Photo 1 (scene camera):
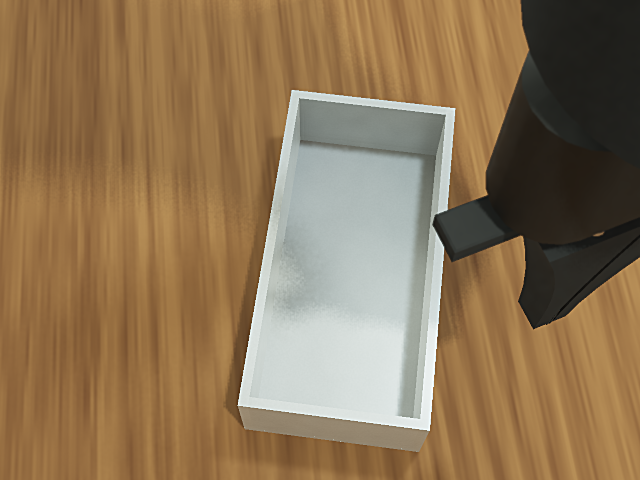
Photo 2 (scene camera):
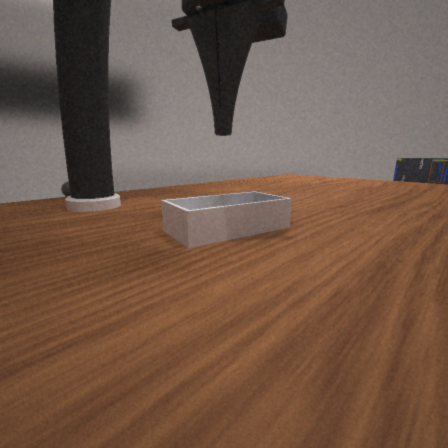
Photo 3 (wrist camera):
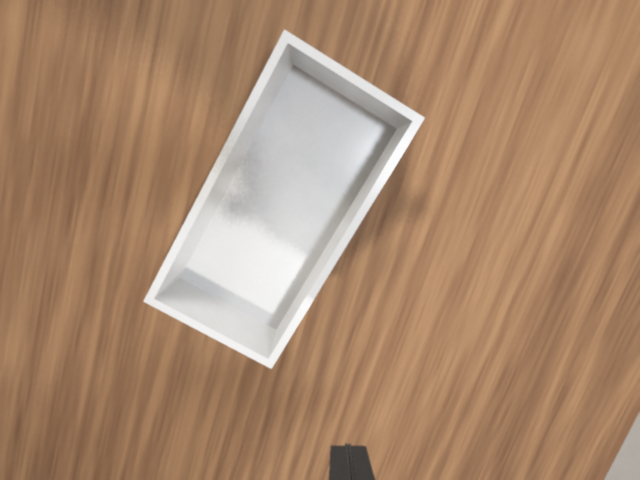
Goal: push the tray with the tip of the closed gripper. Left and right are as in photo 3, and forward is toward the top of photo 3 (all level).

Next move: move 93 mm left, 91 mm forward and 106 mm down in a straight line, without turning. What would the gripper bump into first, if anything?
The tray
